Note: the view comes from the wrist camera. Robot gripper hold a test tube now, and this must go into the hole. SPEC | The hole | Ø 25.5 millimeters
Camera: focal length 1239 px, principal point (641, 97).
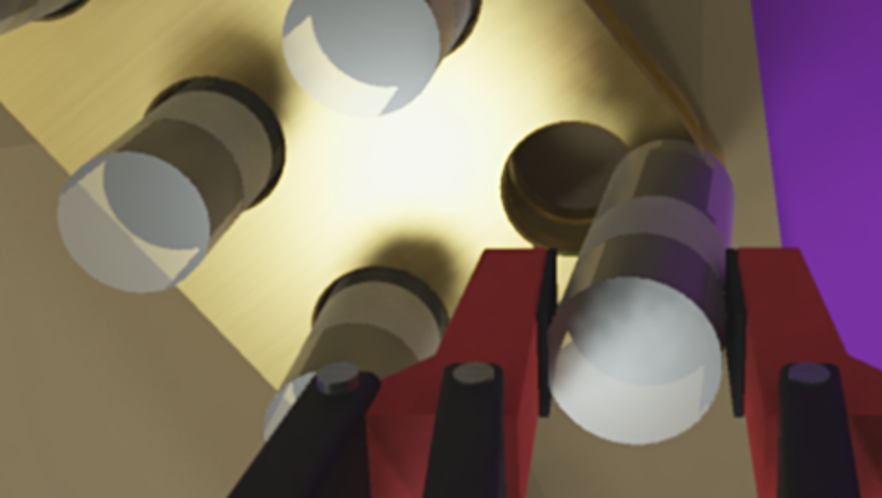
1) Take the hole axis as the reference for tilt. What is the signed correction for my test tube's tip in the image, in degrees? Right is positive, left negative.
-6°
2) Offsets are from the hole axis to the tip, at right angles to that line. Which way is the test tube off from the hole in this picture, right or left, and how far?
Right, 18.2 mm
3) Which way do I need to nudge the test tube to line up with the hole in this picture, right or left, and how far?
Left, 18.2 mm
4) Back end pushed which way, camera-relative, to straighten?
Away from the camera.
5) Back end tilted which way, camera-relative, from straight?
Toward the camera.
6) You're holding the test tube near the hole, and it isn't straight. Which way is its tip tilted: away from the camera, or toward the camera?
away
